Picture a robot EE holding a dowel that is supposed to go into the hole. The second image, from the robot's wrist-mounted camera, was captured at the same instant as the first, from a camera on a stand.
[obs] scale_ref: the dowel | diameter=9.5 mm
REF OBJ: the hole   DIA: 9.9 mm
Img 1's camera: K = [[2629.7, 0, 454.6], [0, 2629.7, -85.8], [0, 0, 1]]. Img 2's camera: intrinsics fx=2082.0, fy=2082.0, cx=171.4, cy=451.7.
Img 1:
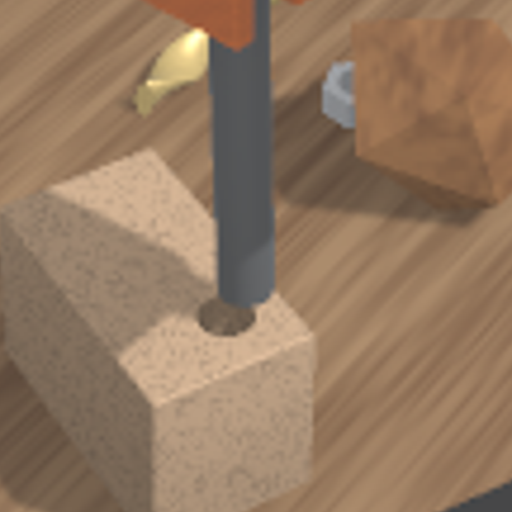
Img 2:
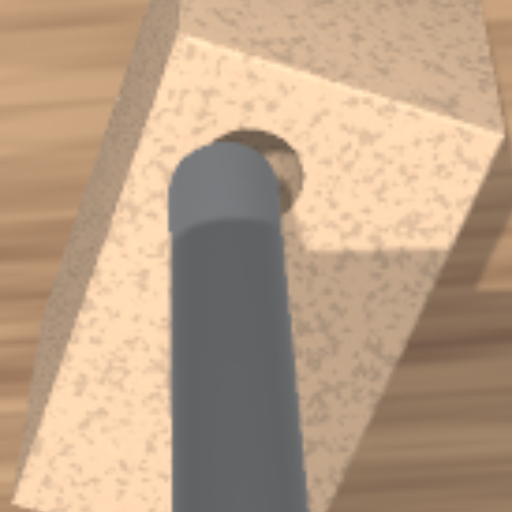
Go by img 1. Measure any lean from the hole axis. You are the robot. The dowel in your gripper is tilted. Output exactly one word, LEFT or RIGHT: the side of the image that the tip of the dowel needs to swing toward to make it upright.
LEFT

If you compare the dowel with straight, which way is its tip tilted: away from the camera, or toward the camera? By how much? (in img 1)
Away from the camera, 2 degrees

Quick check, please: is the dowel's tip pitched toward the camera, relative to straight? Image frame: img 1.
No

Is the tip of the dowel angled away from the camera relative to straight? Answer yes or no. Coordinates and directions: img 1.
yes

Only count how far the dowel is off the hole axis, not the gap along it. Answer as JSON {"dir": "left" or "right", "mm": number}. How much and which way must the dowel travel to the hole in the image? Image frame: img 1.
{"dir": "left", "mm": 3}

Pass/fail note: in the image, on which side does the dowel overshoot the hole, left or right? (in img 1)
Right

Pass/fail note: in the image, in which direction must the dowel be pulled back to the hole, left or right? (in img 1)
Left
